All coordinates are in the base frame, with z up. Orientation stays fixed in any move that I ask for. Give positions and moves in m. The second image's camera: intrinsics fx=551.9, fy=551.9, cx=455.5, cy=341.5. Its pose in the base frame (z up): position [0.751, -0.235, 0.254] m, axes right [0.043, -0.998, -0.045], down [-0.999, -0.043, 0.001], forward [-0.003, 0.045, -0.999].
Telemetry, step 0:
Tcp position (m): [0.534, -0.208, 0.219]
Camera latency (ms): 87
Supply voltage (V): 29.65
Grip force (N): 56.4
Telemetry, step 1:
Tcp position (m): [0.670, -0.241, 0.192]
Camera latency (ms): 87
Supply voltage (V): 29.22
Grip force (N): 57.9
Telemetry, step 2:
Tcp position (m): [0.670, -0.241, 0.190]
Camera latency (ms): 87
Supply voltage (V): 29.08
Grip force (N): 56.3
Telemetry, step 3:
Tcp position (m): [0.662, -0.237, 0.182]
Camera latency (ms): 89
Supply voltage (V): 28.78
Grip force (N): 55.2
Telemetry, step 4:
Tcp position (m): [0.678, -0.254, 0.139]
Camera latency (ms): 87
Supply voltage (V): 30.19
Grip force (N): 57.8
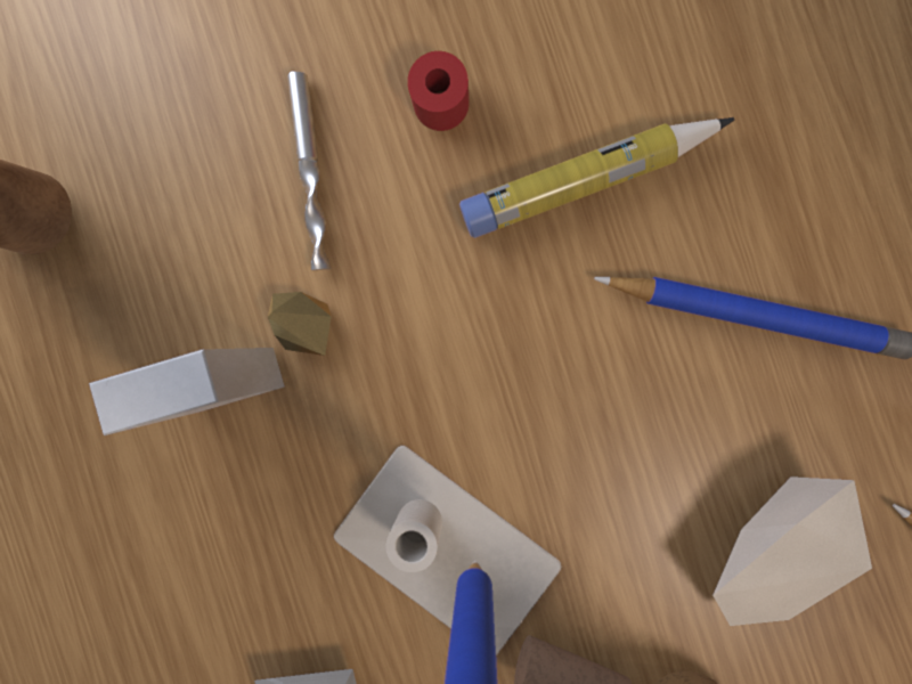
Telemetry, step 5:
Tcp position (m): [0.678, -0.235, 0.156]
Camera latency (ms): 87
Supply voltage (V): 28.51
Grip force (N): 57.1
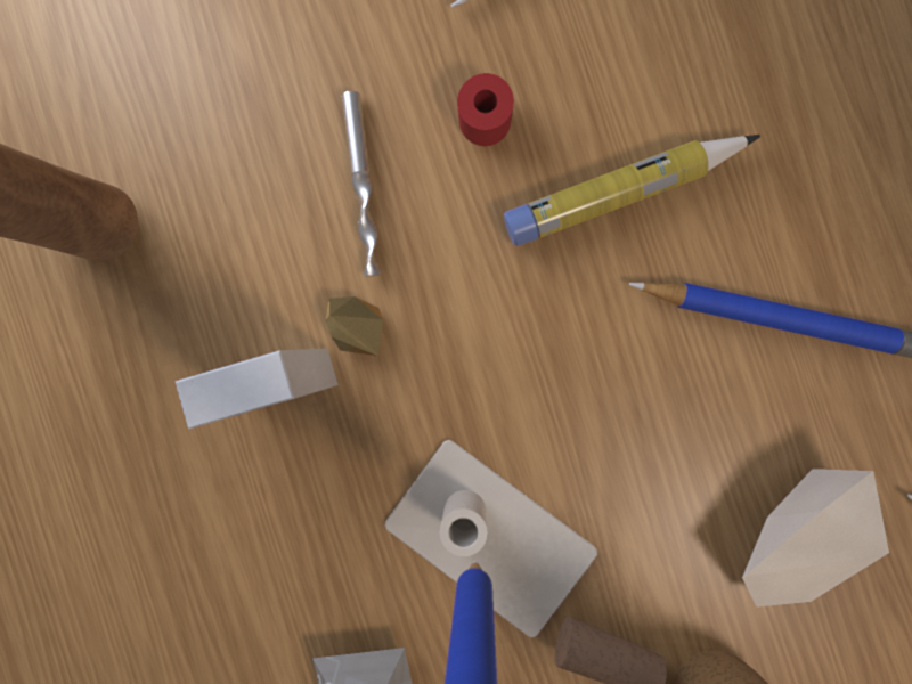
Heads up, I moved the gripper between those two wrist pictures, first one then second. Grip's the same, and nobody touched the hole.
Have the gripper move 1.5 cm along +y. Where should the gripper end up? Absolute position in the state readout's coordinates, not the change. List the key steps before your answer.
Now at [0.678, -0.235, 0.156]
Move by [0.000, 0.015, 0.000]
x: 0.678 + 0.000 = 0.678
y: -0.235 + 0.015 = -0.220
z: 0.156 + 0.000 = 0.156
Final answer: [0.678, -0.220, 0.156]
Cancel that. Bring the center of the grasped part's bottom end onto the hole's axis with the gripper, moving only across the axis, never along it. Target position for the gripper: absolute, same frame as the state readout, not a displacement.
[0.679, -0.230, 0.156]
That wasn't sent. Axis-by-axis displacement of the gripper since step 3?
[0.016, 0.002, -0.026]
